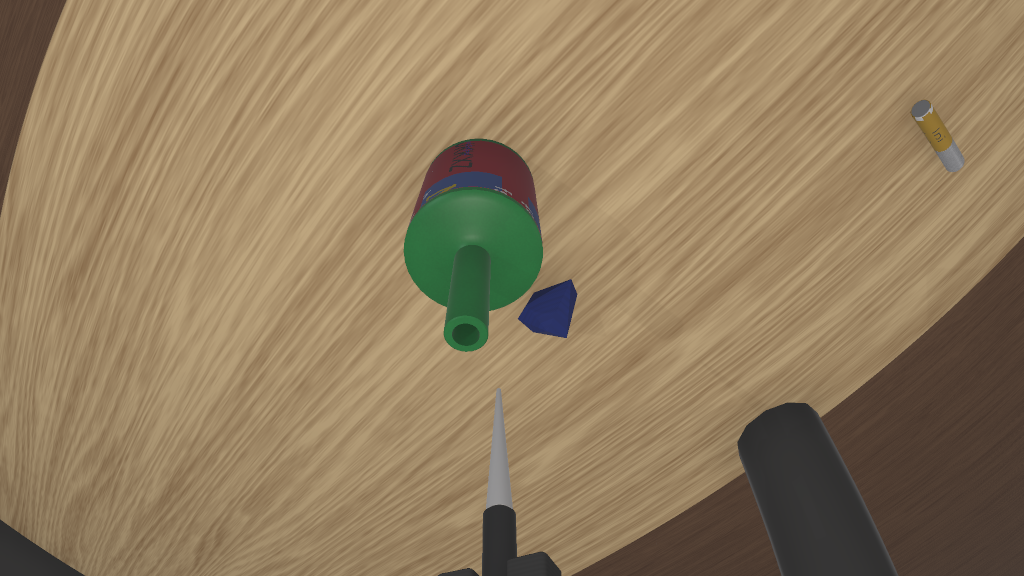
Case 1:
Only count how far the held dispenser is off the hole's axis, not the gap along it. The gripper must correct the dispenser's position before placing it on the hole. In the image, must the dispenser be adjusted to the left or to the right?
To the left
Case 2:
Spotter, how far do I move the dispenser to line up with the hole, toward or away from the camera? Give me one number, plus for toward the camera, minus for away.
+13.1 mm
